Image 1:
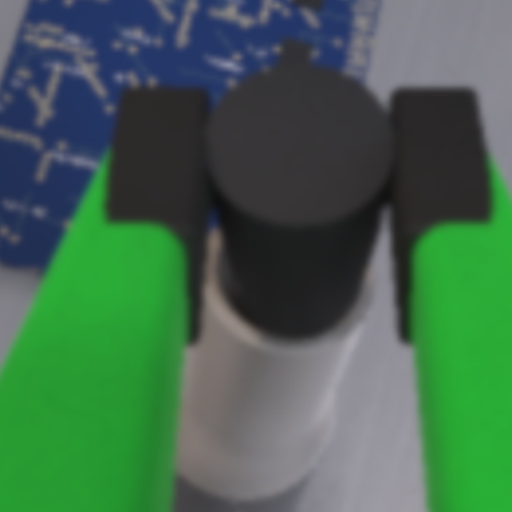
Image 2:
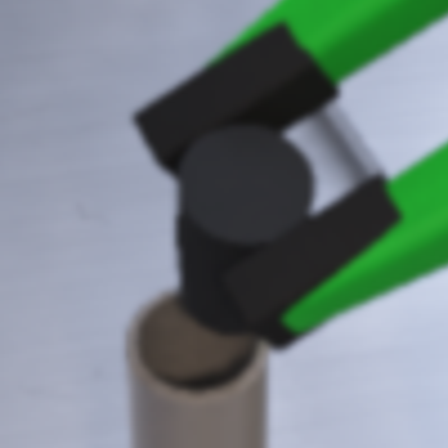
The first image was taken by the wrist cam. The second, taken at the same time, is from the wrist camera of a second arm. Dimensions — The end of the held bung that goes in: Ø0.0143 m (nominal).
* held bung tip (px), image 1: (299, 278)
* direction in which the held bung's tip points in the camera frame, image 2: [-0.09, 0.57, 0.82]
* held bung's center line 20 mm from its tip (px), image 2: (244, 202)
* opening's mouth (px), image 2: (197, 340)
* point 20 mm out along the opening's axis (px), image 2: (195, 234)
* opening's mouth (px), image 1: (290, 271)
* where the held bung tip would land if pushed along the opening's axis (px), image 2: (230, 327)

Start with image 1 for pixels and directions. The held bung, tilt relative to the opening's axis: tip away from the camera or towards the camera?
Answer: away

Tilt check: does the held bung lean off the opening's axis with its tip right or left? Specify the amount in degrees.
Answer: right, 8°
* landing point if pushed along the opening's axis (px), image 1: (288, 311)

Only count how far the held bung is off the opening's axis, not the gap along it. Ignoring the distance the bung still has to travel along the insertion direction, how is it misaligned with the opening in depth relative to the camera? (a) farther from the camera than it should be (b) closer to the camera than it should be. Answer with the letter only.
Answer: b

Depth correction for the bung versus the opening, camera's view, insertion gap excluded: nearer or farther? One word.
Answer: farther
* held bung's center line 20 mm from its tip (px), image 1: (299, 167)
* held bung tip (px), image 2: (230, 291)

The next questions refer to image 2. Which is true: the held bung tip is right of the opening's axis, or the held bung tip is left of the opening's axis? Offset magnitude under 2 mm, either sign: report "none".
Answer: right

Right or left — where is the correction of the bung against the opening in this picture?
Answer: Left
